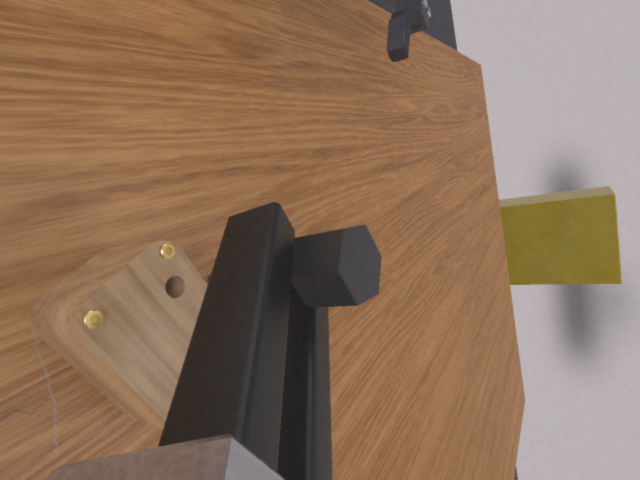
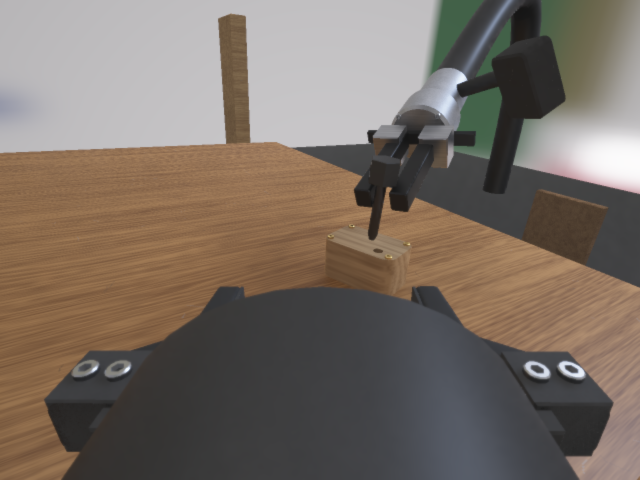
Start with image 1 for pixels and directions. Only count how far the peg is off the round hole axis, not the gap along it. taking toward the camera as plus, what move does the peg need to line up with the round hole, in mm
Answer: +7.4 mm

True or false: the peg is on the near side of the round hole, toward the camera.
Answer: False

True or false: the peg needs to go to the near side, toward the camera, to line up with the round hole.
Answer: True

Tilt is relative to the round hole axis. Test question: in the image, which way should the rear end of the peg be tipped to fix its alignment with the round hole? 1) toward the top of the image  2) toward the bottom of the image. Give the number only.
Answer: 2

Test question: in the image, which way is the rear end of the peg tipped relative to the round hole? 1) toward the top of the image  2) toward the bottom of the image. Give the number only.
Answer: 1

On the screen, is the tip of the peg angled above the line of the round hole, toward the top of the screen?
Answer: No

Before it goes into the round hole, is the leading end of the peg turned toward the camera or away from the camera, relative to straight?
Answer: away

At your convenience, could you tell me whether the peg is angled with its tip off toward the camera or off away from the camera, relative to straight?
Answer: Away

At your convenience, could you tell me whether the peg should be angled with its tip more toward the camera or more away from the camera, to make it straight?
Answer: Toward

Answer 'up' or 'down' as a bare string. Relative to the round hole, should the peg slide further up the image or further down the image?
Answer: down

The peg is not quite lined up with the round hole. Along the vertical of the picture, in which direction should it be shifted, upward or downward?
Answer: Downward
